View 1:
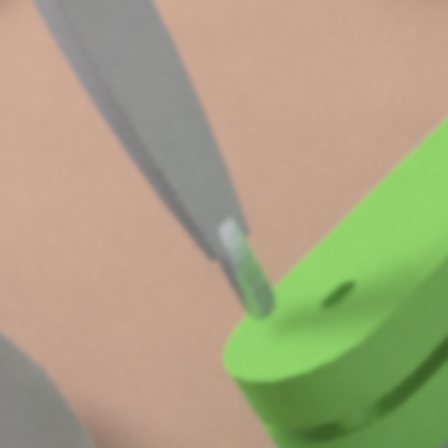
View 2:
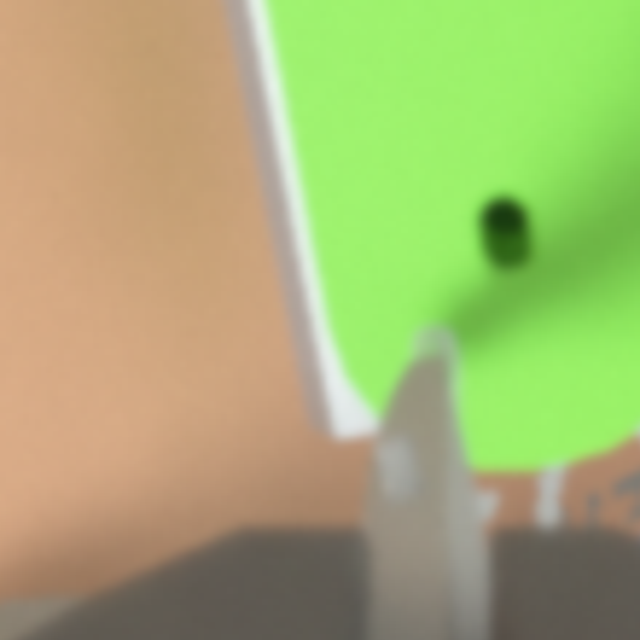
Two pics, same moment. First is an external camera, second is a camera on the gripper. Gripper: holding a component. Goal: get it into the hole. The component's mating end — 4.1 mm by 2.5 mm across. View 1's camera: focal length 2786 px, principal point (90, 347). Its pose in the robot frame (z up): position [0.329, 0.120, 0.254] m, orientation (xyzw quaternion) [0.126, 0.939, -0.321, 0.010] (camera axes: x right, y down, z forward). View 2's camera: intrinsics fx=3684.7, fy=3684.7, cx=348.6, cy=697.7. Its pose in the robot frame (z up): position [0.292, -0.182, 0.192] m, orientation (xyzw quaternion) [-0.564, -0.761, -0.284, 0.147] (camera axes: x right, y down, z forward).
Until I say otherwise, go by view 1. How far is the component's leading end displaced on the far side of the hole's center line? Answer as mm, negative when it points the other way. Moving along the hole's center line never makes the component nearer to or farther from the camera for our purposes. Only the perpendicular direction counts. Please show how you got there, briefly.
View 1: leading end at (266, 313), hole at (337, 292)
View 2: leading end at (436, 352), hole at (506, 234)
Let g be the gap along the axis, d the offset away from view 1's camera, and s the offset to the right in view 1
s ≈ -7.5 mm
In view 1 it looks 2.0 mm out along the axis: 0.91 g + 0.42 d + 0.01 s = 2.0
In view 2 it looks -4.4 mm across the axis (right is positive): -0.91 d + 0.41 s = -4.4
Solving: g = 1.6 mm, d = 1.5 mm
So: 1.5
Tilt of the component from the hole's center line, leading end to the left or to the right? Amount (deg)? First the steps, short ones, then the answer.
Leading end at (266, 313)
30 mm back along its center line: (134, 74)
If it were straight, that would be at (123, 82)
The difference has a component of 13.3 px to the right
At about 9.91 px/mm, that's 13.3 / 9.91 = 1.3 mm
Its rear end leans asin(1.3 / 30) = 2° that way, so its leading end points to the left
So: 2° left
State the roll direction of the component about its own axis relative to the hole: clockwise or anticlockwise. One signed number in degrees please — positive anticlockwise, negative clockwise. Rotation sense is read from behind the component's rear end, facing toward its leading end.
4
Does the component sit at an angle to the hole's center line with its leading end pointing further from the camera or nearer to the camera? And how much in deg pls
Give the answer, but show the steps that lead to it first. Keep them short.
If it were straight, the component would be seen about 66° from end-on
It's seen about 67° from end-on
Its rear end leans 67 - 66 = 1° further from the camera, so its leading end points nearer to the camera
So: 1° nearer
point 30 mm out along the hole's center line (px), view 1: (197, 60)
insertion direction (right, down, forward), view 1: [0.50, 0.77, 0.39]
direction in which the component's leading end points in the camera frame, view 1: [0.47, 0.80, 0.37]
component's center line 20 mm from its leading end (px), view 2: (434, 466)
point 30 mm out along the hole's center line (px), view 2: (517, 427)
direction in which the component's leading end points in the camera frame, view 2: [0.03, -0.39, 0.92]
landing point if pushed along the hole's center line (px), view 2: (436, 342)
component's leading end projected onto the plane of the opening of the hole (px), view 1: (274, 325)
